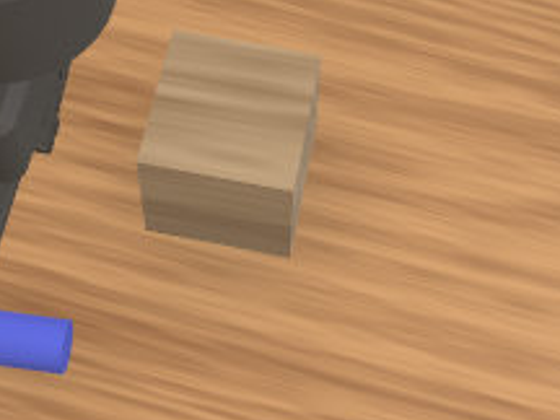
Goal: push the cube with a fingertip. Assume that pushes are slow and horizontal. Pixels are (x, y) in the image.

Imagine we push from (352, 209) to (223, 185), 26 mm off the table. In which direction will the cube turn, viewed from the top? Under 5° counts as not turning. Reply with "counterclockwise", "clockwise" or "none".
clockwise
